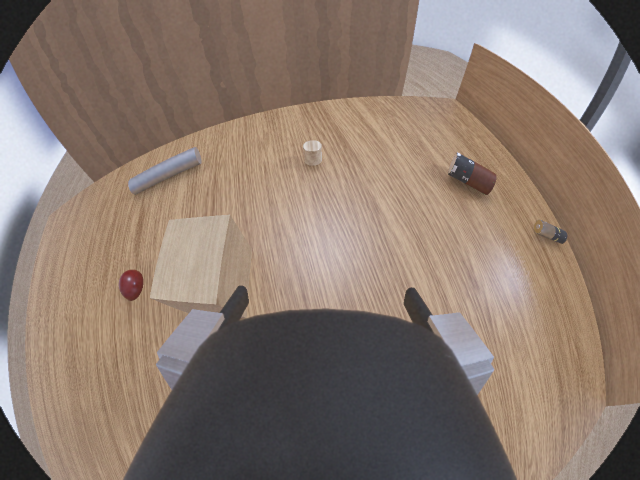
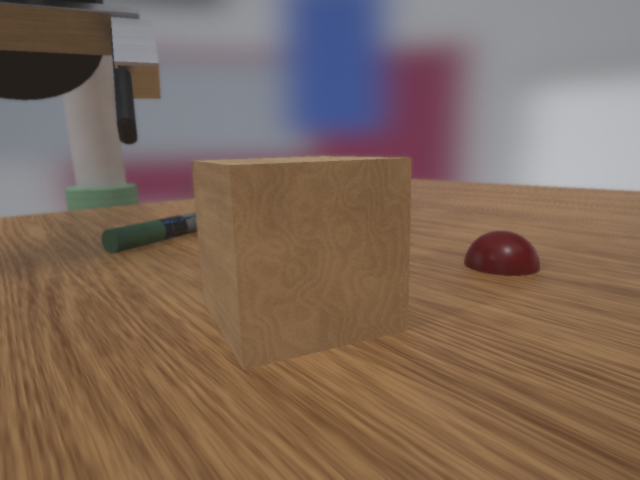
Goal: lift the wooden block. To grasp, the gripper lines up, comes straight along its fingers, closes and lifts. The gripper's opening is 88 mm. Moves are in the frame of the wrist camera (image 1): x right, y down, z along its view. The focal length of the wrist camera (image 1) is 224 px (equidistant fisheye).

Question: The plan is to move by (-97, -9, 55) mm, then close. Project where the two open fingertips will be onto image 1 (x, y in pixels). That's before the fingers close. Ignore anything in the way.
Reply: (171, 264) and (257, 268)

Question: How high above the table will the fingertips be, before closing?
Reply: 29 mm

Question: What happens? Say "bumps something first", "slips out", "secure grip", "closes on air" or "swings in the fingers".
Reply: secure grip

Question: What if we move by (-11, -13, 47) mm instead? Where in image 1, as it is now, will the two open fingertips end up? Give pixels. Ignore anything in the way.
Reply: (254, 263) and (369, 265)

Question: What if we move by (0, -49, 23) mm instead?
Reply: (258, 212) and (392, 213)

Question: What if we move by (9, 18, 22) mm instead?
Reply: (273, 313) and (402, 313)

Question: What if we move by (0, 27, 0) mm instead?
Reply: (252, 337) and (399, 339)

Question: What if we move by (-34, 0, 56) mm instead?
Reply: (232, 277) and (337, 280)

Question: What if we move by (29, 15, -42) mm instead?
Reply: (290, 358) and (486, 341)

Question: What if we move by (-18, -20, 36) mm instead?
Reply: (239, 254) and (361, 256)

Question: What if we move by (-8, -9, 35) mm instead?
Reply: (253, 271) and (376, 273)
